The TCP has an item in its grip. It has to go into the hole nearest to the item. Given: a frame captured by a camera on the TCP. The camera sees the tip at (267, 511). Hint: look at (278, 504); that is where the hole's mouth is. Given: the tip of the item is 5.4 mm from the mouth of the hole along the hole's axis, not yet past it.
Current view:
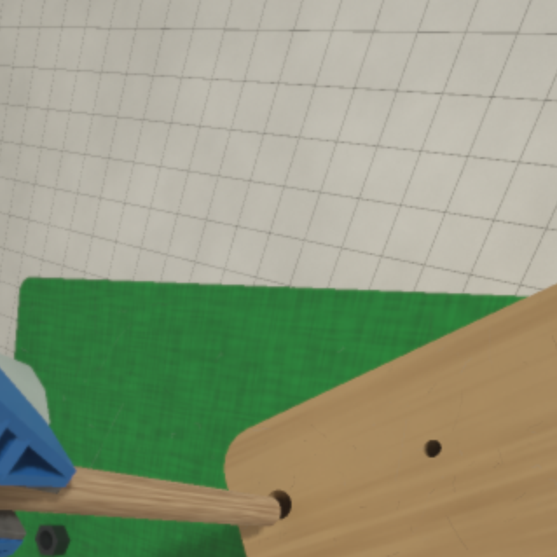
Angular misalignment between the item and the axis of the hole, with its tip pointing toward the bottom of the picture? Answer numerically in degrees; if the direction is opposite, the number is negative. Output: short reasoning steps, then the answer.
Tip at (267, 511)
50 mm back along its center line: (68, 489)
If it were straight, that would be at (90, 513)
The difference has a component of 24.1 px toward the top of the picture
At about 7.55 px/mm, that's 24.1 / 7.55 = 3.2 mm
Its tail end leans asin(3.2 / 50) = 4° that way, so its tip points toward the bottom of the picture
So: 4
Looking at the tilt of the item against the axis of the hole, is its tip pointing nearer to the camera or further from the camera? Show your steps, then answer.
If it were straight, the item would be seen about 28° from end-on
It's seen about 33° from end-on
Its tail end leans 33 - 28 = 5° further from the camera, so its tip points nearer to the camera
So: nearer
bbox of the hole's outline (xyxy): [265, 489, 291, 519]
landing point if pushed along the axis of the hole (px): (279, 511)
